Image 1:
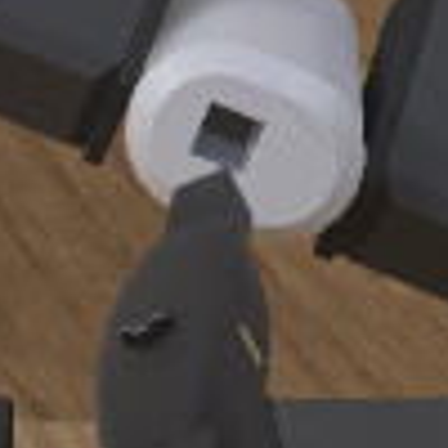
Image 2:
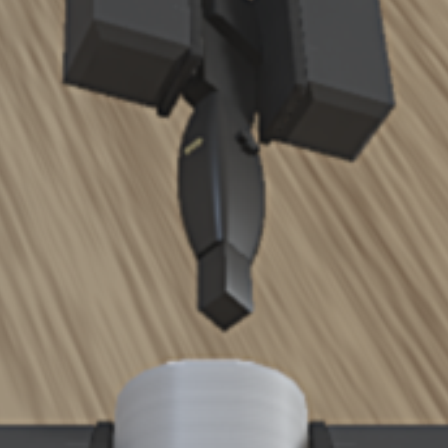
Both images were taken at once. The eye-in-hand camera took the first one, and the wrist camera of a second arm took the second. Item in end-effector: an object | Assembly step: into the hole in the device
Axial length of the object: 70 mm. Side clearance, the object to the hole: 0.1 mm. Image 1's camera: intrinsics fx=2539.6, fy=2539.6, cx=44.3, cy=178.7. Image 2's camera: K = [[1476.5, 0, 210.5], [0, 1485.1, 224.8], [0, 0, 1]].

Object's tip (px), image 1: [214, 200]
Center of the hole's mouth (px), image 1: [227, 139]
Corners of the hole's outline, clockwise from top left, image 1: [211, 101], [265, 124], [242, 176], [188, 154]
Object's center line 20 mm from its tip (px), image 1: [190, 323]
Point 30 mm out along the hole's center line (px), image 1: [211, 259]
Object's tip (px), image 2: [225, 312]
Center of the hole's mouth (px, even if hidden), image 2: [226, 392]
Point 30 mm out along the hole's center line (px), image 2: [224, 191]
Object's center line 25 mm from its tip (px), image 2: [221, 180]
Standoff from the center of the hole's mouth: 12.3 mm
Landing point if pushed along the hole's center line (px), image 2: [226, 401]
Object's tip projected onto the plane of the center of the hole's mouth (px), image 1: [220, 154]

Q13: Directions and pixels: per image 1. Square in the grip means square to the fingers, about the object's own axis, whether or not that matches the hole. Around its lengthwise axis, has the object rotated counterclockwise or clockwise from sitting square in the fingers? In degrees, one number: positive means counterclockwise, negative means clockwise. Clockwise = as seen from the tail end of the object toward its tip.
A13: 26

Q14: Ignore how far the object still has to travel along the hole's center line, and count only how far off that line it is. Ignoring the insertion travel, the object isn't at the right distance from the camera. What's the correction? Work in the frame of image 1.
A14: Bring it closer to the camera.

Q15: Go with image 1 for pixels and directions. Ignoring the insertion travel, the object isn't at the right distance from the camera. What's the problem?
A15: It's too far from the camera.

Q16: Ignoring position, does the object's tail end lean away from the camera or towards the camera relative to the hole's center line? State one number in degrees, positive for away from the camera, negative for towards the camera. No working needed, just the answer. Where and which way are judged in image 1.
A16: 8

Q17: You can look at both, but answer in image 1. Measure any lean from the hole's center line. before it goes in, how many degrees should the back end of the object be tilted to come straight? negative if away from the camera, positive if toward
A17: +8°

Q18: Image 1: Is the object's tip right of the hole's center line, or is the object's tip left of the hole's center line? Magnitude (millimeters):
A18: 0.4 mm left

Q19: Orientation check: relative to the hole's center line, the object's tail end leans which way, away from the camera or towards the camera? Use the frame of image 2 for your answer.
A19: Away

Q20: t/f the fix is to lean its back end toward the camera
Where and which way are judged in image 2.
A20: true

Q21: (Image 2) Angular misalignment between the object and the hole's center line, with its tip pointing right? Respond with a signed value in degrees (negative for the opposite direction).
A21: 1

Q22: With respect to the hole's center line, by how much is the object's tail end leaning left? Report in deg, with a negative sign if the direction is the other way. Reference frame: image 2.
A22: 1
